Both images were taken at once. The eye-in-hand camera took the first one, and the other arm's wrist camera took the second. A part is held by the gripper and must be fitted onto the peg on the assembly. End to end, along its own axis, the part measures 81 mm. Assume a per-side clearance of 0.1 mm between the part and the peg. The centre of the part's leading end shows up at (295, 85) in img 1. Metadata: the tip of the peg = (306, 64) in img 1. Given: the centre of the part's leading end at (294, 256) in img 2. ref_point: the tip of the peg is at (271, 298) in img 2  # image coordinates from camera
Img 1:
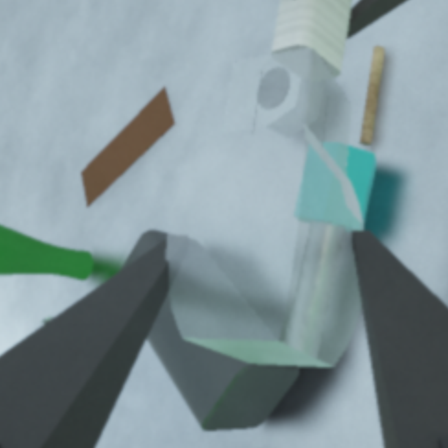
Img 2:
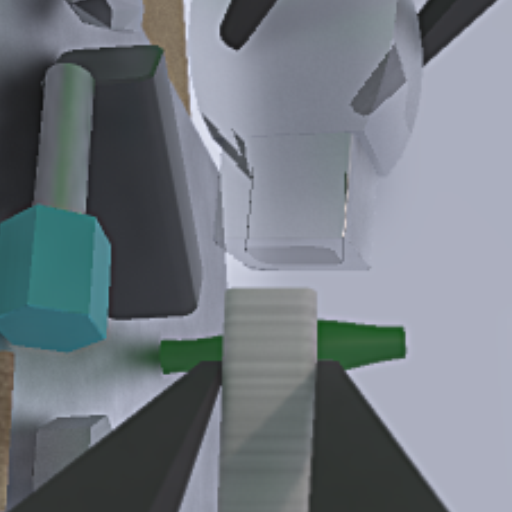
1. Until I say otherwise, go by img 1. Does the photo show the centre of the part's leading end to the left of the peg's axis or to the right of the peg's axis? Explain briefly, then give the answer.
Leading end at (295, 85), peg at (306, 64)
Gap along the axis ≈ 10.0 mm
Pushed straight on, it lands at (300, 54)
Its miss has a component of 7.3 px left
Scale that way ≈ 3.26 px/mm
Offset = 7.3 / 3.26 = 2.2 mm
Answer: left
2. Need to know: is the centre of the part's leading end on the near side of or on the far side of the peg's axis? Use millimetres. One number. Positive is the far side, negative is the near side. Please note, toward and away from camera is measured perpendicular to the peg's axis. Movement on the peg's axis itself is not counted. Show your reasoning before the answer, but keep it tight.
Img 1: leading end at (295, 85), peg at (306, 64)
Img 2: leading end at (294, 256), peg at (271, 298)
Let g be the gap along the axis, d the offset away from img 1's camera, and s the offset to the right in img 1
s ≈ -2.2 mm
In img 1 it looks 6.6 mm out along the axis: 0.9 g + 0.45 d = 6.6
In img 2 it looks 10.2 mm out along the axis: 0.94 g - 0.25 d + 0.23 s = 10.2
Solving: g = 10.0 mm, d = -5.3 mm
Answer: -5.3
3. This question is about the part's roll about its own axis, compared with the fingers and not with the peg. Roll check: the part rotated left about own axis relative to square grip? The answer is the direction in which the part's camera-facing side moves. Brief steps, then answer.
Across its leading end, its midline runs from (257, 91) to (335, 79)
Square in the fingers, that would run from (252, 82) to (338, 88)
So it's rolled about 22° left
Answer: yes
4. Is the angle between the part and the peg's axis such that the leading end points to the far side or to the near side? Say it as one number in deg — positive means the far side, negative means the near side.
8
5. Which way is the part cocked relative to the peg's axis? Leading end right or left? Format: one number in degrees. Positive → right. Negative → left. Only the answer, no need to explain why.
-2
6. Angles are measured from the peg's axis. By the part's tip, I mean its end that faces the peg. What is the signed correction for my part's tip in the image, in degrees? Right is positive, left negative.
2°
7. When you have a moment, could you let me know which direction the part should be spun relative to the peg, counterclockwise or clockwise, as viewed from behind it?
Counterclockwise
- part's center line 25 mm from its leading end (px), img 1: (286, 161)
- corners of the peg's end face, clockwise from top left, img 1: (265, 52), (303, 42), (346, 75), (308, 83)
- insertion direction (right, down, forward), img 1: [0.15, -0.98, 0.15]
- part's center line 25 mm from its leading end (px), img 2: (302, 156)
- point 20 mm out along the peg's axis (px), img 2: (273, 221)
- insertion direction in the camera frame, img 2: [0.00, 0.97, -0.23]
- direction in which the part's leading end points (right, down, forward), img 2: [-0.08, 0.99, -0.11]
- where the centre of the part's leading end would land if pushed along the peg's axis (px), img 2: (293, 295)
